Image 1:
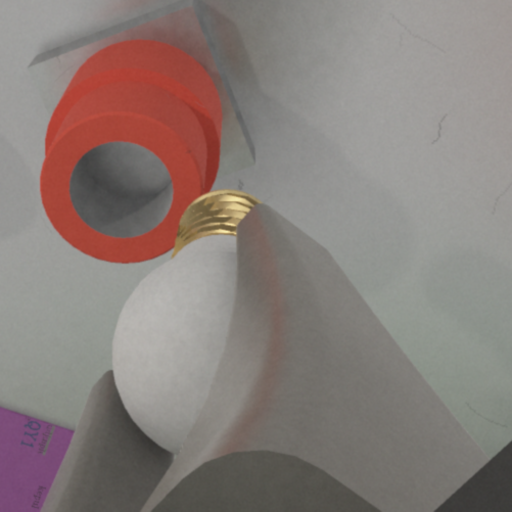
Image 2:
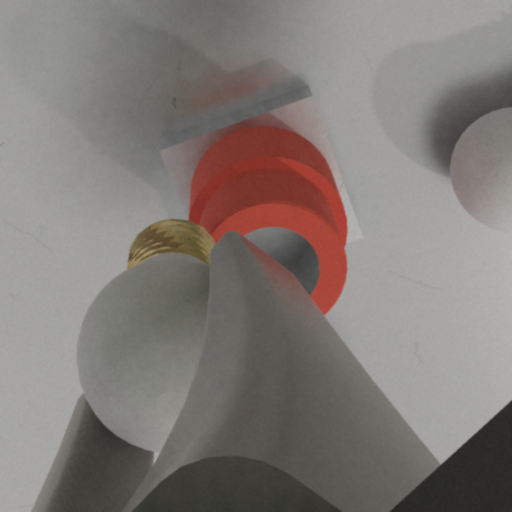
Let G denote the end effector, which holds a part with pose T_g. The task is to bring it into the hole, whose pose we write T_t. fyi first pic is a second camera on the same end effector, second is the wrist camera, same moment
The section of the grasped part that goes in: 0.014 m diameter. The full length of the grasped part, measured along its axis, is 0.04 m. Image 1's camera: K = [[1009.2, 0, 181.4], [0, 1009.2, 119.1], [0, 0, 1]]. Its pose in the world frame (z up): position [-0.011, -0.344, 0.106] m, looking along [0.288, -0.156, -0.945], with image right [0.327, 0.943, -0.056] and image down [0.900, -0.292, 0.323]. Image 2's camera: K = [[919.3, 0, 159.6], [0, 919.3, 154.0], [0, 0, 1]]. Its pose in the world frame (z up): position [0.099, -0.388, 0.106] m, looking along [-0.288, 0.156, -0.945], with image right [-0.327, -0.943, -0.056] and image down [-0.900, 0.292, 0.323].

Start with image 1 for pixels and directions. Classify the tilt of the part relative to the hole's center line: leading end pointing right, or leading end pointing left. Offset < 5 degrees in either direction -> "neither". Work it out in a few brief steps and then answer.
Leading end at [227, 232]
30 mm back along its center line: [215, 360]
If it were straight, that would be at [224, 351]
The difference has a component of 7.2 px left
At about 9.2 px/mm, that's 7.2 / 9.2 = 0.8 mm
Its back end leans asin(0.8 / 30) = 2° that way, so its leading end points right
Final answer: neither
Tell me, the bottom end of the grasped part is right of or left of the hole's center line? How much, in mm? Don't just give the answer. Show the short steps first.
Leading end at [227, 232], hole at [121, 190]
Gap along the axis ≈ 4.9 mm
Pushed straight in, it lands at [228, 217]
Its miss has a component of 110.3 px right
Scale that way ≈ 7.09 px/mm
Offset = 110.3 / 7.09 = 15.6 mm
Final answer: Right, 15.6 mm
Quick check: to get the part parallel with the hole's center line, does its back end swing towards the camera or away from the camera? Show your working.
Leading end at [227, 232]
30 mm back along its center line: [215, 360]
If it were straight, that would be at [224, 351]
The difference has a component of 10.8 px away from the camera
At about 8.01 px/mm, that's 10.8 / 8.01 = 1.3 mm
Its back end leans asin(1.3 / 30) = 2° that way, so its leading end points towards the camera
Final answer: Towards
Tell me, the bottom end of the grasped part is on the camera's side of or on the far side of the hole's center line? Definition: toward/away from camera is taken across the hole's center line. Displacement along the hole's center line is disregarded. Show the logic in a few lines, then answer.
Image 1: leading end at [227, 232], hole at [121, 190]
Image 2: leading end at [173, 259], hole at [272, 270]
Let g be the gap along the axis, d the offset away from image 1's camera, and s the offset to the right in image 1
s ≈ 15.6 mm
In image 1 it looks 1.5 mm out along the axis: 0.4 g + 0.91 d - 0.12 s = 1.5
In image 2 it looks -3.3 mm out along the axis: 0.44 g - 0.86 d - 0.27 s = -3.3
Solving: g = 5.0 mm, d = 1.5 mm
Final answer: Far side
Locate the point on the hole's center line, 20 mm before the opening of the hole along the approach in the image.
[102, 254]
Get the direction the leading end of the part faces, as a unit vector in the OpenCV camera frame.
[0.09, -0.36, 0.93]
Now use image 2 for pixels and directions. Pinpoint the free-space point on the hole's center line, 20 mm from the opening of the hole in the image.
[281, 335]
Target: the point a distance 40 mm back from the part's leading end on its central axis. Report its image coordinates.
[170, 404]
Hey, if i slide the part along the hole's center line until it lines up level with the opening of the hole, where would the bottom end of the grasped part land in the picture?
[175, 246]
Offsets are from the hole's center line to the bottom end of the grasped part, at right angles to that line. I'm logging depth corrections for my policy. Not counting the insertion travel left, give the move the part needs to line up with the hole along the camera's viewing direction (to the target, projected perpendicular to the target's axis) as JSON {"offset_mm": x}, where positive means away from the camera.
{"offset_mm": 4.4}
